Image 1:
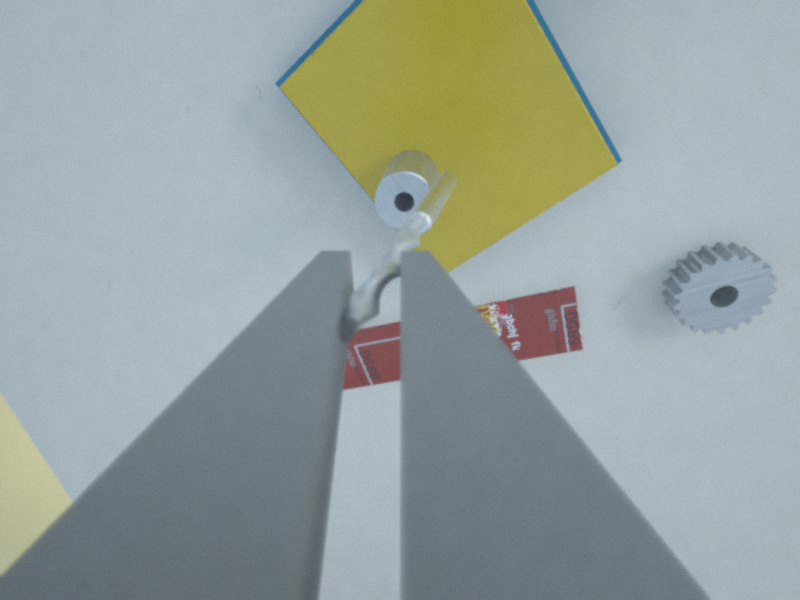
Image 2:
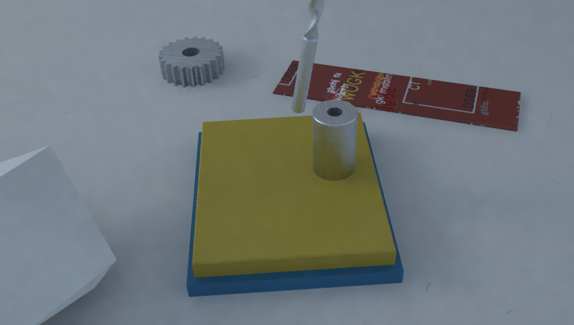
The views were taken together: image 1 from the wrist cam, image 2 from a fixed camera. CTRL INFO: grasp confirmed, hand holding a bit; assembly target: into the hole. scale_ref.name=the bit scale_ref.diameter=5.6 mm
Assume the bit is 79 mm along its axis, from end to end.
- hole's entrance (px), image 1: (404,202)
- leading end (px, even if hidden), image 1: (448,179)
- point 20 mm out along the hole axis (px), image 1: (397,226)
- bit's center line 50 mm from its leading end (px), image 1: (401,249)
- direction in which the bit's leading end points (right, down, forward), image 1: [0.28, -0.51, 0.81]
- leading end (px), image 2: (298,109)
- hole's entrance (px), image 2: (334,111)
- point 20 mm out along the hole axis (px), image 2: (335,69)
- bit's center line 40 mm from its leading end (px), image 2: (312,26)
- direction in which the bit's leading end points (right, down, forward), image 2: [-0.12, 0.70, 0.70]
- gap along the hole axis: 1 mm
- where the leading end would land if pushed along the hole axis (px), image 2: (298,110)
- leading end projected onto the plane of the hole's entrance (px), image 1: (448,179)
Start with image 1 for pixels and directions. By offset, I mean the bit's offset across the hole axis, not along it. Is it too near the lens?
Yes
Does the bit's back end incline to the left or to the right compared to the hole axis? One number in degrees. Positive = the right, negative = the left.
-10
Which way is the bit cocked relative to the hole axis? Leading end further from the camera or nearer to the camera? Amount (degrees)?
nearer, 2°
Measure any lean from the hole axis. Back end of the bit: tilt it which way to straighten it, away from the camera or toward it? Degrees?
Toward the camera, 2°
